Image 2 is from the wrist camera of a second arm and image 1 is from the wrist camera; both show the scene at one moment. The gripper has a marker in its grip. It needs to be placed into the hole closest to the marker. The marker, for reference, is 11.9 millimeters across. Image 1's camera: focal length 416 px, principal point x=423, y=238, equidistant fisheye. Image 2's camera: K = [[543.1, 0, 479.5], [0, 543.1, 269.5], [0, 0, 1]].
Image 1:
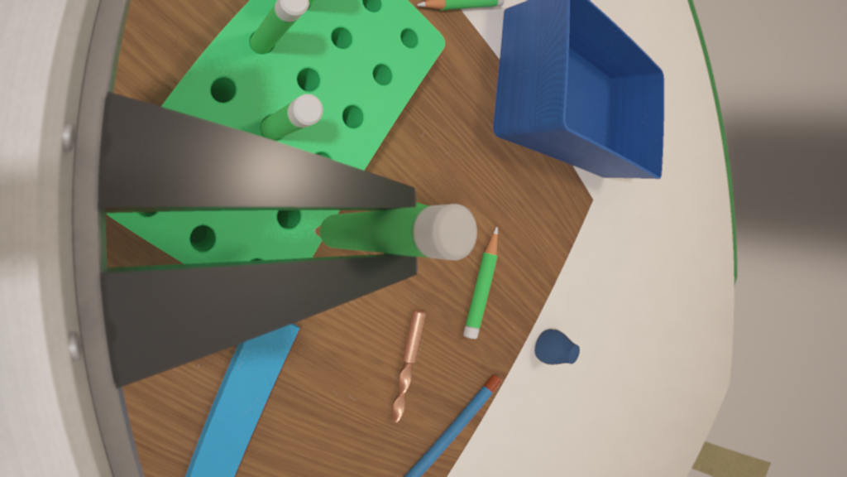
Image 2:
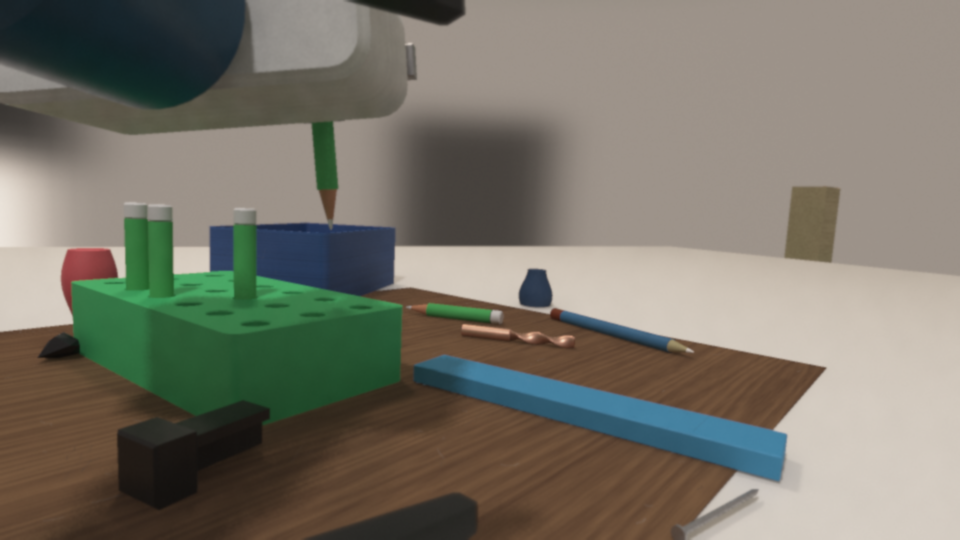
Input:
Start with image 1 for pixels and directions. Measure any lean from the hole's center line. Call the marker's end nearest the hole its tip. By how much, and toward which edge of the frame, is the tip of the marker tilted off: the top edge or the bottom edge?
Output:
4° toward the bottom edge
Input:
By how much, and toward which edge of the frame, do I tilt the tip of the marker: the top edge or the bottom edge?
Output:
4° toward the top edge
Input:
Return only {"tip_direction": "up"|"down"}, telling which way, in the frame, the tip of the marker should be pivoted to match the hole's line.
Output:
{"tip_direction": "up"}
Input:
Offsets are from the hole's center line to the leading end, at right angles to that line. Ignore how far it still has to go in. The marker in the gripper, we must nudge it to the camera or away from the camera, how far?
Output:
Away from the camera, 1.0 mm.
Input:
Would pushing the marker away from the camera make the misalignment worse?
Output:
No
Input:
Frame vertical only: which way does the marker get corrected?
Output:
Toward the top
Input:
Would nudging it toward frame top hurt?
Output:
No
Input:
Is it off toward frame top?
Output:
No
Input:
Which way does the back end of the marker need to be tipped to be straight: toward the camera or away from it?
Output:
The back end needs to be tipped away from the camera.
